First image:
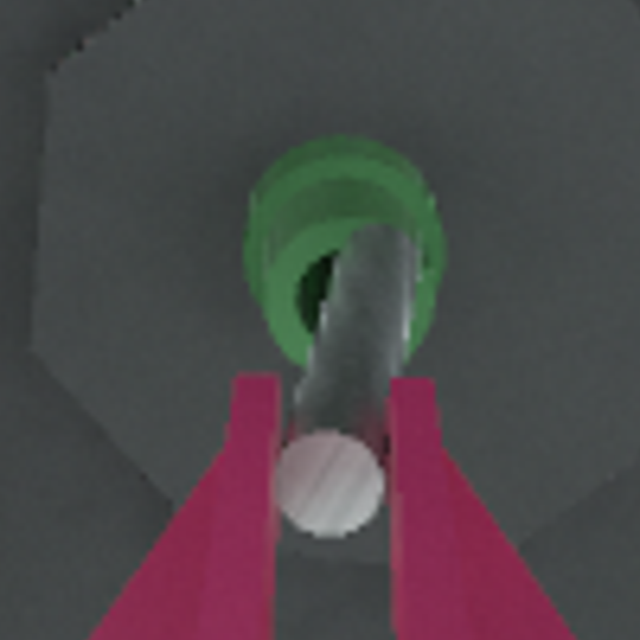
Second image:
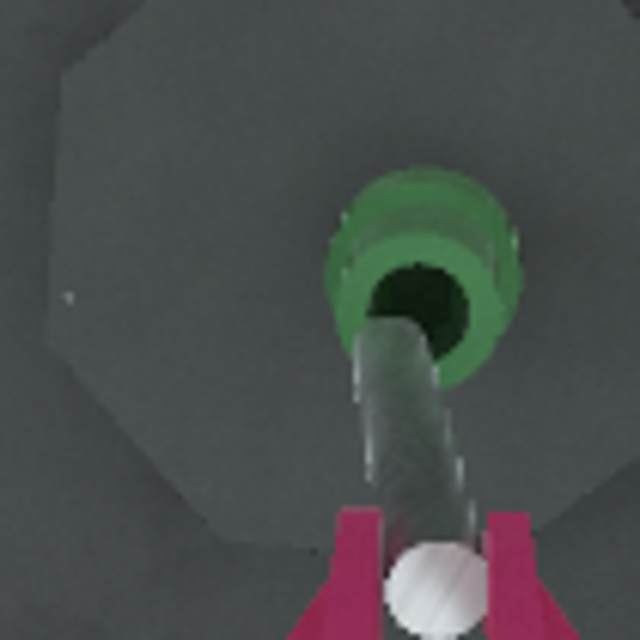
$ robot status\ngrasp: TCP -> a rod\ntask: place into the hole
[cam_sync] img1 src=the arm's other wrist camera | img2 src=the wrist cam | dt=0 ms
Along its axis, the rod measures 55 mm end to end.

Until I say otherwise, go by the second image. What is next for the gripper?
Tilt the rod's rear end 6.0° left, pivoting on its tip. Move the rod 2.5 mm right and 3.7 mm toward the top of the picture. Then push it straight in.

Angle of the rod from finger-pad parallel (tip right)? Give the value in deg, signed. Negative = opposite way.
-4.5

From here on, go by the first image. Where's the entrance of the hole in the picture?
(349, 300)

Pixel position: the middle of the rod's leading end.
(378, 262)

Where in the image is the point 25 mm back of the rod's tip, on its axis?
(359, 346)

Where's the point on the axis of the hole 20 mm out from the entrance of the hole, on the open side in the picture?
(356, 376)

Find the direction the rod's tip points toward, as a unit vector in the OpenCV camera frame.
[0.14, -0.39, 0.91]

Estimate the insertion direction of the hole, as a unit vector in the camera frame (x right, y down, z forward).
[0.03, -0.42, 0.91]

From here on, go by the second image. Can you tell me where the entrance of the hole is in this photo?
(418, 313)

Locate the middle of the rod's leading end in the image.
(390, 353)

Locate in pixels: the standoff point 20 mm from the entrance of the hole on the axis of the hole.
(411, 372)

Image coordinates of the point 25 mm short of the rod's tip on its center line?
(409, 442)

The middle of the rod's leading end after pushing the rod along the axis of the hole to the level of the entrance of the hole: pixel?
(390, 351)

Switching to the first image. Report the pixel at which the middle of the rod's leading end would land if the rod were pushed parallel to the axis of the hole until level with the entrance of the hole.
(378, 261)
